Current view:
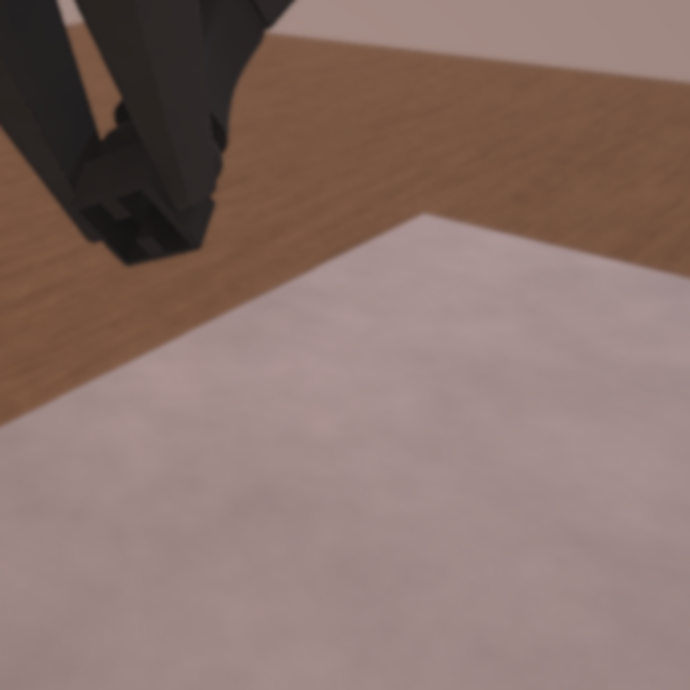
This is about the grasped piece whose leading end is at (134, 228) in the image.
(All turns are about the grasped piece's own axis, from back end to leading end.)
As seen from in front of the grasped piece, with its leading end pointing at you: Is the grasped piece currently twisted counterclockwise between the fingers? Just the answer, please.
No

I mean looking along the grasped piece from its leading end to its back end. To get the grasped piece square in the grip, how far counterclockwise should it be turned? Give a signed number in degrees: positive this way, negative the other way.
5

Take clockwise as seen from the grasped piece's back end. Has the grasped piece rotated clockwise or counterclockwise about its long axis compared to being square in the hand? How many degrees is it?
Counterclockwise, 5°

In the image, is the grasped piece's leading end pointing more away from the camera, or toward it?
Toward
